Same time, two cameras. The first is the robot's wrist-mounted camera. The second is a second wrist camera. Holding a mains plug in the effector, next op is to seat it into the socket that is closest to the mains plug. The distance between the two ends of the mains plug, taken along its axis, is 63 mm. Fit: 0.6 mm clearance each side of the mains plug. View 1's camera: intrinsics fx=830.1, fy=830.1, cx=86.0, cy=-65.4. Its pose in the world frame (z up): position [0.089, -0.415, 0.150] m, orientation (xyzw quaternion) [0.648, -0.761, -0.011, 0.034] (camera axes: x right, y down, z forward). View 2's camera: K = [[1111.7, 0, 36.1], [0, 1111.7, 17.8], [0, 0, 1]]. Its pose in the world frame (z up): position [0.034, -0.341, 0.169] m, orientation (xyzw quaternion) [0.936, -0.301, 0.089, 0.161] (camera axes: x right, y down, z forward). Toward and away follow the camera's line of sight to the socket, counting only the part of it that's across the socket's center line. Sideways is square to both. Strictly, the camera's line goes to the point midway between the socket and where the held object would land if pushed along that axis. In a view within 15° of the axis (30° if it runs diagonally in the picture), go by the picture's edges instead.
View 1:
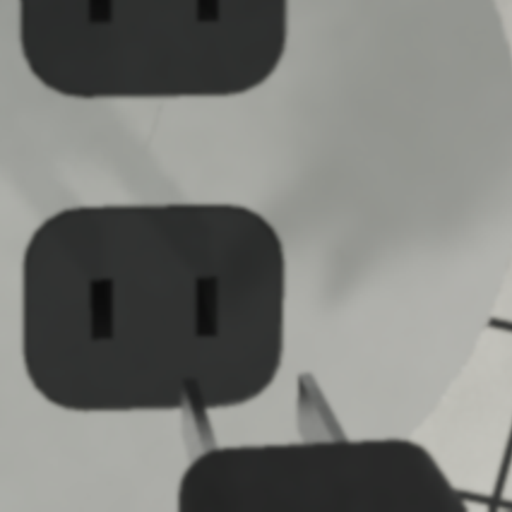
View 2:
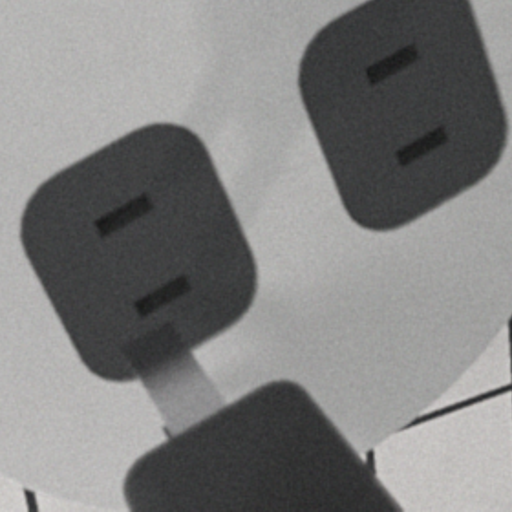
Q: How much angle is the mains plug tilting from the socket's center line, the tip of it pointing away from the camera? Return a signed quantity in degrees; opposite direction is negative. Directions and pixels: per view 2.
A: -1
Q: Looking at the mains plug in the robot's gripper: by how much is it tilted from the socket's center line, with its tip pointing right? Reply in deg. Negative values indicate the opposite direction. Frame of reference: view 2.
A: 1
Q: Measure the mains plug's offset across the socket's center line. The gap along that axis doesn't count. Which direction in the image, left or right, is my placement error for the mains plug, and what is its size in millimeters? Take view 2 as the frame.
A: Left, 6.4 mm
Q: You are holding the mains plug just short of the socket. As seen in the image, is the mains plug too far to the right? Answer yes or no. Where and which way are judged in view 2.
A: No
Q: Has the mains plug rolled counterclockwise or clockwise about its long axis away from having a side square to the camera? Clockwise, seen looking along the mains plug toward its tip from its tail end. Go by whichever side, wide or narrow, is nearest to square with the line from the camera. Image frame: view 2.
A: Clockwise
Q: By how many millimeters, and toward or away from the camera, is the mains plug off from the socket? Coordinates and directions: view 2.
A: 7.9 mm away from the camera.
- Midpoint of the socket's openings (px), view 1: x=154, y=308
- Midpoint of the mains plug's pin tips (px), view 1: x=245, y=401
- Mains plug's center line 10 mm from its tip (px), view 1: x=272, y=467
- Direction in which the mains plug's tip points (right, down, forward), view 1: [-0.07, -0.08, 0.99]
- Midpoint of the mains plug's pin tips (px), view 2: x=166, y=377
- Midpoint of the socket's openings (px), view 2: x=144, y=256
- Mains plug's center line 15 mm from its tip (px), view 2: x=219, y=462
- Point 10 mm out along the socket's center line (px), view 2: x=175, y=295
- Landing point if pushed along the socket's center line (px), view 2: x=135, y=331
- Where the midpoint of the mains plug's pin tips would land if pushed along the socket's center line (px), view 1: x=226, y=347
